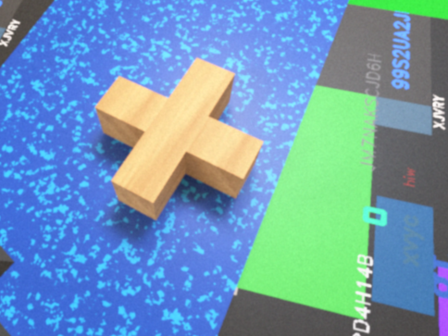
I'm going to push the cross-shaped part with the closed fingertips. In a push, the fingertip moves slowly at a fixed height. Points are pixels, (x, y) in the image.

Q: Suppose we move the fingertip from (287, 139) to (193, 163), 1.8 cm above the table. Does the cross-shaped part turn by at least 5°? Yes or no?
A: Yes
